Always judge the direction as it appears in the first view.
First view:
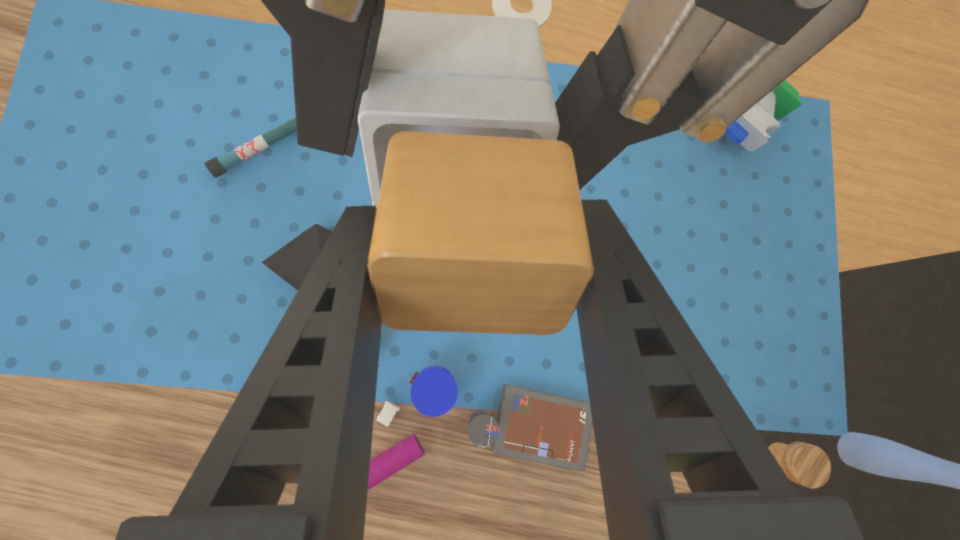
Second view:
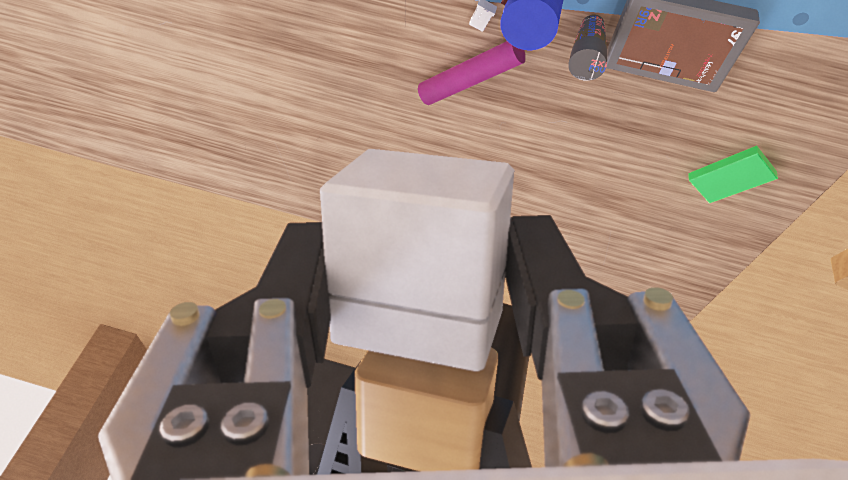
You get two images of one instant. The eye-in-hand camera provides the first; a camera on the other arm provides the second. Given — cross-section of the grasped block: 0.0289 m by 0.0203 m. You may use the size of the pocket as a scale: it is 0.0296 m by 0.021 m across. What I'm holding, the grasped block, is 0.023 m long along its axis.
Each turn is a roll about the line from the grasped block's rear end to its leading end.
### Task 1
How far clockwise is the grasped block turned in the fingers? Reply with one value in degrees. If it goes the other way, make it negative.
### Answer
+5
